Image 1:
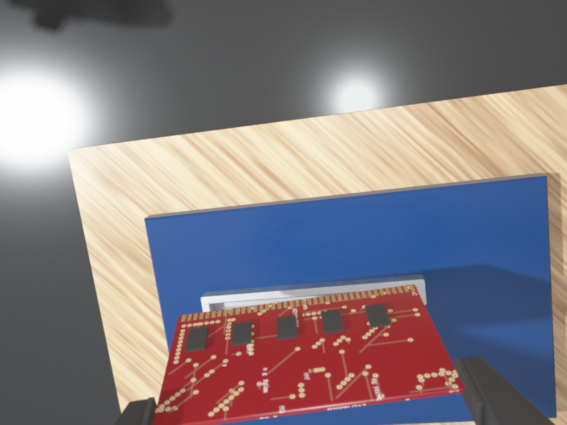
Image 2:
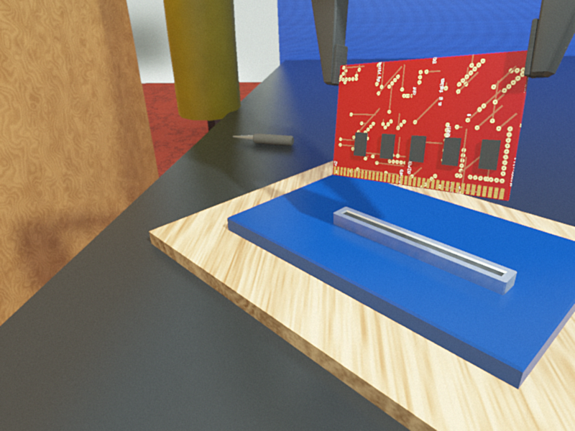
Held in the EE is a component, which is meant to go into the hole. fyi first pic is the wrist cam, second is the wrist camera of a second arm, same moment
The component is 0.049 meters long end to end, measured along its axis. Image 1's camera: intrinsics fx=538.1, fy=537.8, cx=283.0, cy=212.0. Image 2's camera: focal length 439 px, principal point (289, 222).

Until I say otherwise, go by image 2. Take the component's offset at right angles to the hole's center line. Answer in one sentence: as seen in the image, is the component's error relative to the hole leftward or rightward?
Its error is leftward.
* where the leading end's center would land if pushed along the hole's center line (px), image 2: (400, 248)
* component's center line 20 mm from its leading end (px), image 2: (412, 135)
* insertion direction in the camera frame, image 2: [0.03, 0.89, 0.46]
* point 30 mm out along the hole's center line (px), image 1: (303, 333)
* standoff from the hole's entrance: 30 mm
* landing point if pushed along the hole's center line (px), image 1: (304, 273)
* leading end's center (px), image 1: (296, 301)
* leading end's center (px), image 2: (407, 185)
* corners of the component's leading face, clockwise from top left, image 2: (335, 175), (337, 175), (503, 199), (501, 200)

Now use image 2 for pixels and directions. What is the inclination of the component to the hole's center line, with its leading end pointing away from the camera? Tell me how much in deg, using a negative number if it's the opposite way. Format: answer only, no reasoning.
-16

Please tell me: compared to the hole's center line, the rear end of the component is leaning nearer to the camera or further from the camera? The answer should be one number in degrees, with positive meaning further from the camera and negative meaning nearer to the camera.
16
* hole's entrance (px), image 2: (413, 238)
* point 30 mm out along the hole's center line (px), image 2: (420, 177)

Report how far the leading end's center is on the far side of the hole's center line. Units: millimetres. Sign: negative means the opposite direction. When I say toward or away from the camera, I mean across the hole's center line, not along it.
-10

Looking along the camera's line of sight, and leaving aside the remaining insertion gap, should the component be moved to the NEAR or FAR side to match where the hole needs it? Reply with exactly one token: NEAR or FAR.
FAR
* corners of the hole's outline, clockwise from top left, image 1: (209, 304), (416, 288), (416, 297), (211, 312)
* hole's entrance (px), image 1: (310, 301)
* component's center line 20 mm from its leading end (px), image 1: (300, 339)

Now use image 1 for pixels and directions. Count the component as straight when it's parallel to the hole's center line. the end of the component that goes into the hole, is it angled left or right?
left

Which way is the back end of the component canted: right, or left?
It's canted right.

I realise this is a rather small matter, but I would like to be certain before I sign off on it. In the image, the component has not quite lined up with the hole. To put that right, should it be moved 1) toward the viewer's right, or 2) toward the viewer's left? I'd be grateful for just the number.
1

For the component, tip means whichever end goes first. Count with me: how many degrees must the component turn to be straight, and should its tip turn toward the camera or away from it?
10 degrees, away from the camera.
